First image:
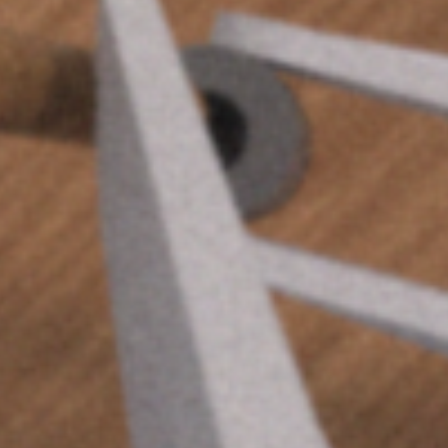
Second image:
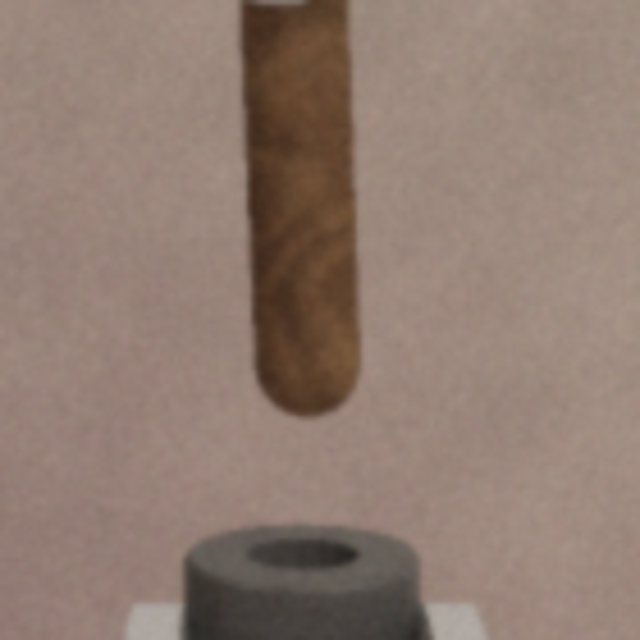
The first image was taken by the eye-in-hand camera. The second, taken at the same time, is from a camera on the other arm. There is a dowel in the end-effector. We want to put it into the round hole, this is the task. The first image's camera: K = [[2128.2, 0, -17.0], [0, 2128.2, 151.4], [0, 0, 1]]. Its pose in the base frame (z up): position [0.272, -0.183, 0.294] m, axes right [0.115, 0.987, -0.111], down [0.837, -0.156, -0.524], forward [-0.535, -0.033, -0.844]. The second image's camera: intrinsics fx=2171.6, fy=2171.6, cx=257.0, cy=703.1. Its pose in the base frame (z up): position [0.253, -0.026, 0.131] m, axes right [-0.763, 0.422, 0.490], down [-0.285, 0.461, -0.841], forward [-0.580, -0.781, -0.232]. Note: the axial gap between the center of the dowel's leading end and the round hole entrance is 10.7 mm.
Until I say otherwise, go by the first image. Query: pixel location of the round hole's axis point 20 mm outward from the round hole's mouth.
[183, 122]
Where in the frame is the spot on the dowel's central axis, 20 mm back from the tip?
[111, 103]
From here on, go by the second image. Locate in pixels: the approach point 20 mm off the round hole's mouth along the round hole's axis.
[304, 305]
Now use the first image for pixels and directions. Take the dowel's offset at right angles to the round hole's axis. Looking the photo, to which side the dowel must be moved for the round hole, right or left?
Right
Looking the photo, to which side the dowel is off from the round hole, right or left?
Left
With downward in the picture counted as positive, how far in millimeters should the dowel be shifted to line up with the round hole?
+1 mm
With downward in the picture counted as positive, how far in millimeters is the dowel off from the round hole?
-1 mm
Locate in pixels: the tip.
[174, 116]
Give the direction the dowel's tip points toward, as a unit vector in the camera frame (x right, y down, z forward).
[0.37, 0.04, 0.93]
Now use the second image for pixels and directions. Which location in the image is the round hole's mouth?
[302, 554]
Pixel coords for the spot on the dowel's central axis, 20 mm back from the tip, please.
[300, 160]
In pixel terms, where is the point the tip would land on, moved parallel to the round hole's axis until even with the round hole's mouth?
[308, 546]
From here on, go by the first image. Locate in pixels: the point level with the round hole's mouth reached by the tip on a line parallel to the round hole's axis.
[186, 122]
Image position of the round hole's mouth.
[205, 132]
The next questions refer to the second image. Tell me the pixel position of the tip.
[309, 417]
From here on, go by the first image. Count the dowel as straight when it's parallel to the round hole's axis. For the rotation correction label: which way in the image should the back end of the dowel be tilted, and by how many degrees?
Right, 10°
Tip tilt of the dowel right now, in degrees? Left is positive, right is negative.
-10°
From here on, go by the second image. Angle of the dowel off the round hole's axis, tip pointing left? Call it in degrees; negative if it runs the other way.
-3
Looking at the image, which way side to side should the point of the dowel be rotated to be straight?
Left
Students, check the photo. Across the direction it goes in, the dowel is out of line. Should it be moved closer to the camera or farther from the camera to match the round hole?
Closer
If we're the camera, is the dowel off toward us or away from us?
away from us
